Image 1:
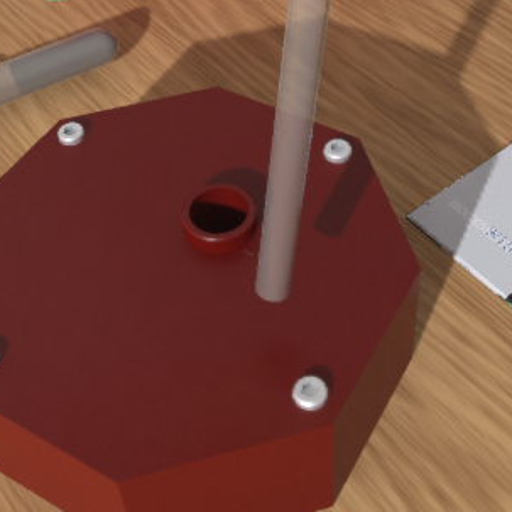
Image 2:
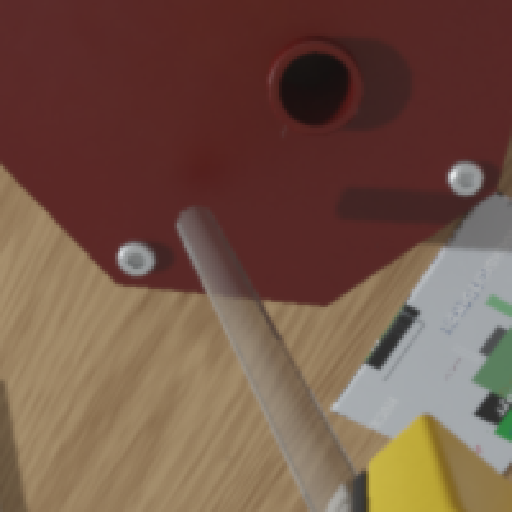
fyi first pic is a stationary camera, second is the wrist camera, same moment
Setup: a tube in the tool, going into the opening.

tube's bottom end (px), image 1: (272, 289)
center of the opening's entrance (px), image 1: (218, 210)
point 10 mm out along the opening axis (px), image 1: (215, 181)
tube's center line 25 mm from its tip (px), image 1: (285, 192)
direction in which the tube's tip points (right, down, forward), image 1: [-0.09, 0.85, 0.53]
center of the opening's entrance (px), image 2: (316, 89)
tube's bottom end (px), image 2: (196, 223)
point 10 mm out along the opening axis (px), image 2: (321, 104)
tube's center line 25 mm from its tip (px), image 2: (229, 288)
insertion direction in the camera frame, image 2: [-0.15, -0.44, 0.88]
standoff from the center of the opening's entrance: 9 mm
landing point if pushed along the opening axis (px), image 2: (197, 206)
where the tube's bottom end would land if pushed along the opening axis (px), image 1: (274, 314)
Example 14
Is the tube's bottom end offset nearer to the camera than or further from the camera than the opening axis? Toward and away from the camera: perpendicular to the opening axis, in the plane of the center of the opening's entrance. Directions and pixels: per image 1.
nearer
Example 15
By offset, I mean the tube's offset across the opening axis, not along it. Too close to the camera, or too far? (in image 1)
Too close.
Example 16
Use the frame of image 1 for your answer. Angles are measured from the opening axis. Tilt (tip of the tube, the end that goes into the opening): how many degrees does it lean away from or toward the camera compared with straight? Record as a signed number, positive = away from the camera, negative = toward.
-11°
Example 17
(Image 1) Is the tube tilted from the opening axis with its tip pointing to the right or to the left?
left
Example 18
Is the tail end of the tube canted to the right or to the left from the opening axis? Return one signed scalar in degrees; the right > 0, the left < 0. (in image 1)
9
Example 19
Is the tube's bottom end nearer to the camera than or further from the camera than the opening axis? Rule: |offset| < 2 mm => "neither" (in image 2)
further
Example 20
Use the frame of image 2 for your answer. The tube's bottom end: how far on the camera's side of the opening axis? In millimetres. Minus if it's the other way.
-21
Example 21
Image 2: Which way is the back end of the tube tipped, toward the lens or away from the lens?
Away from the lens
